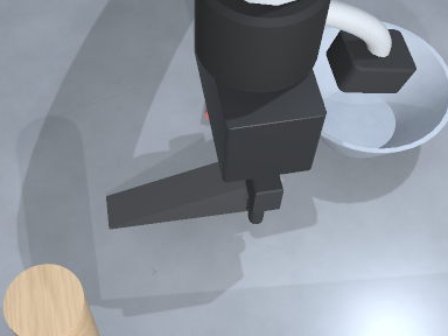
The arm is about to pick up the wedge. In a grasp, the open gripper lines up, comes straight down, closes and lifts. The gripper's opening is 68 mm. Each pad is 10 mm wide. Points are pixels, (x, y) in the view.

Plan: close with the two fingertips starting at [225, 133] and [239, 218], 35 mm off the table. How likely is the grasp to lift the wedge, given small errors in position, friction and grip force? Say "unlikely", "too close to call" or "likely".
too close to call
